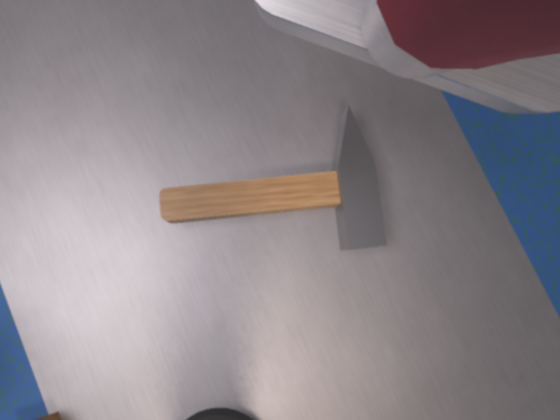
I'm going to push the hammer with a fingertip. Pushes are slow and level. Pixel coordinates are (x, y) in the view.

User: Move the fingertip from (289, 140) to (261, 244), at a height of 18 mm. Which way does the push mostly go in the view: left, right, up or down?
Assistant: down

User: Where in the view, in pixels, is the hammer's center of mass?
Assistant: (346, 192)

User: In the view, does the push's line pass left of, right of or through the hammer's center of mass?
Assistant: Left of it

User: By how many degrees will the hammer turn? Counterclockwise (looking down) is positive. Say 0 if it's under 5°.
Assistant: 45
